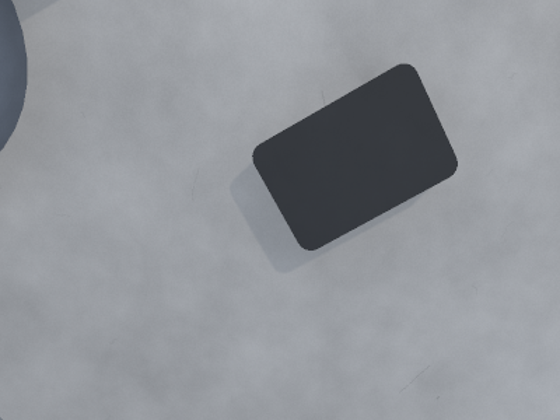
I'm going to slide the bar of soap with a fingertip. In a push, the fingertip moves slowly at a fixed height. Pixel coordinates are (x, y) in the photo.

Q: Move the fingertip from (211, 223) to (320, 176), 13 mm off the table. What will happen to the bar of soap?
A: It slides along with almost no turn.
